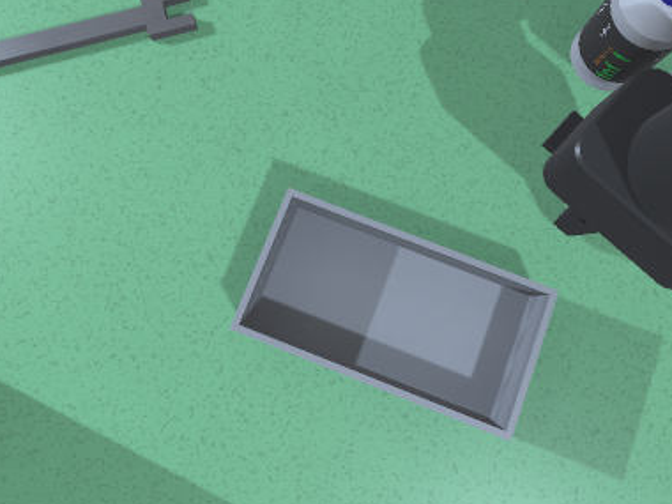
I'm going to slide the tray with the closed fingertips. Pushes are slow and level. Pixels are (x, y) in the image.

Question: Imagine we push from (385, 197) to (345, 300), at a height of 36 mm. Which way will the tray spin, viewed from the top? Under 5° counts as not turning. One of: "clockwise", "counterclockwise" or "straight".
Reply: counterclockwise
